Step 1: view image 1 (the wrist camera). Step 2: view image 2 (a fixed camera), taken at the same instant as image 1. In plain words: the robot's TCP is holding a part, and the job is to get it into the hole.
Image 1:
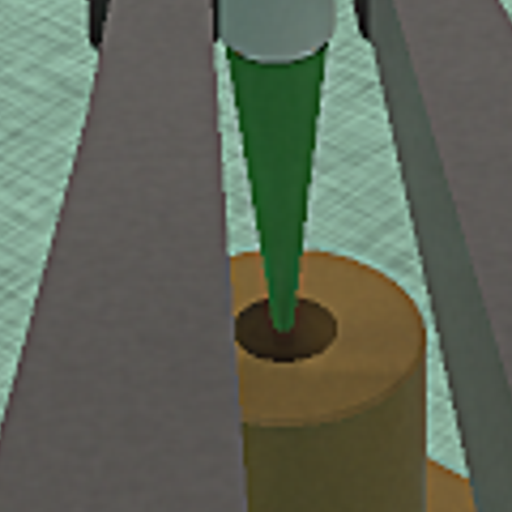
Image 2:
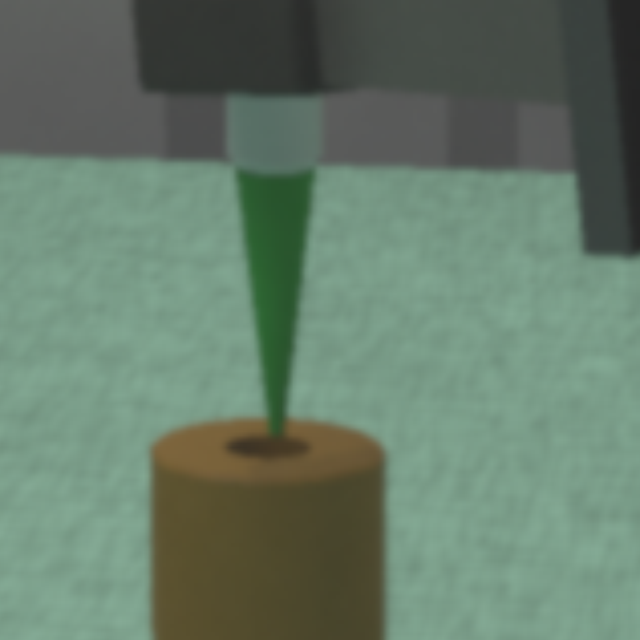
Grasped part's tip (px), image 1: [283, 325]
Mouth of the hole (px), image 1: [285, 328]
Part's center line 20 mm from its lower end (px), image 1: [277, 86]
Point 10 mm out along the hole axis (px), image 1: [282, 213]
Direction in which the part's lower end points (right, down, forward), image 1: [0.03, 0.93, 0.37]
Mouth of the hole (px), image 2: [267, 446]
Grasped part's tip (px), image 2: [276, 434]
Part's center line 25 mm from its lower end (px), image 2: [275, 152]
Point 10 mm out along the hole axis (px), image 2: [266, 335]
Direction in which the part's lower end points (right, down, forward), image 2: [0.01, 0.99, 0.10]
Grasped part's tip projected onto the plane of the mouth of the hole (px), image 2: [277, 451]
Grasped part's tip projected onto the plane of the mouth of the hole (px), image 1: [283, 342]

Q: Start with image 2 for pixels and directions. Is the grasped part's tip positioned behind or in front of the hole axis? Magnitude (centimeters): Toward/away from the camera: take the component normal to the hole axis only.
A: In front, 0.14 cm

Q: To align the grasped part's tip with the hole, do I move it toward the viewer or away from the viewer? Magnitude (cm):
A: Away, 0.14 cm
